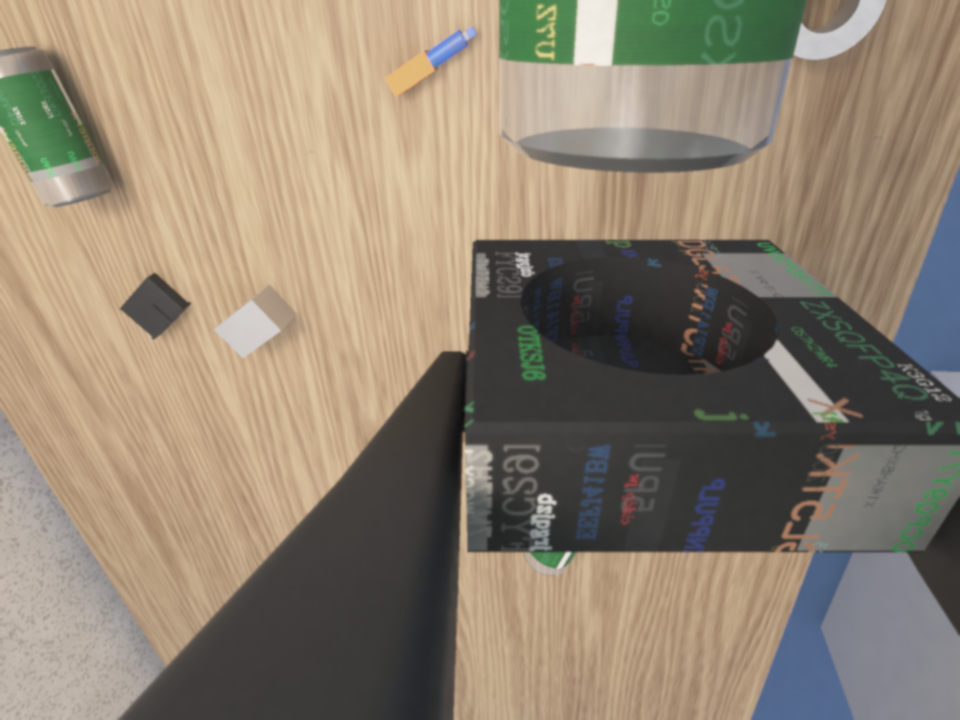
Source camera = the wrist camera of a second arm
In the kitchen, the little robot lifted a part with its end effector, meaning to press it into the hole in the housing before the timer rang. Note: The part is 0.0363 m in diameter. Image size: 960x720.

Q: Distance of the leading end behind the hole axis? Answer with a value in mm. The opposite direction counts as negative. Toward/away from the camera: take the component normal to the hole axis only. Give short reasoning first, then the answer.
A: Leading end at [628, 146], hole at [643, 304]
Gap along the axis ≈ 25.4 mm
Pushed straight in, it lands at [606, 306]
Its miss has a component of 6.6 px toward the viewer
Scale that way ≈ 2.72 px/mm
Offset = 6.6 / 2.72 = 2.4 mm
=> -2.4

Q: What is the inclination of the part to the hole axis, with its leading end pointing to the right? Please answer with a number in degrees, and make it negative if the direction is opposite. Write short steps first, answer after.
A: Leading end at [628, 146]
10 mm back along its center line: [637, 66]
If it were straight, that would be at [638, 66]
The difference has a component of 1.6 px to the left
At about 7.82 px/mm, that's 1.6 / 7.82 = 0.2 mm
Its tail end leans asin(0.2 / 10) = 1° that way, so its leading end points to the right
=> 1

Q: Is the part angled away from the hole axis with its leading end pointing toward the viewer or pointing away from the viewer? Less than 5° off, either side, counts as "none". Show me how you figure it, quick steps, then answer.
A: Leading end at [628, 146]
10 mm back along its center line: [637, 66]
If it were straight, that would be at [638, 66]
The difference has a component of 0.2 px away from the viewer
At about 0.81 px/mm, that's 0.2 / 0.81 = 0.2 mm
Its tail end leans asin(0.2 / 10) = 1° that way, so its leading end points toward the viewer
=> none

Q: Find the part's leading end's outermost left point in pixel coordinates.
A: [516, 141]

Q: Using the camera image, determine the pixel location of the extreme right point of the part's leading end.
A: [751, 150]

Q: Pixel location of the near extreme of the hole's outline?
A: [637, 371]

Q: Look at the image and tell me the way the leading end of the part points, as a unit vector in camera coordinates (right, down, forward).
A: [0.01, 0.86, 0.51]

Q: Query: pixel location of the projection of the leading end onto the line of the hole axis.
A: [671, 145]
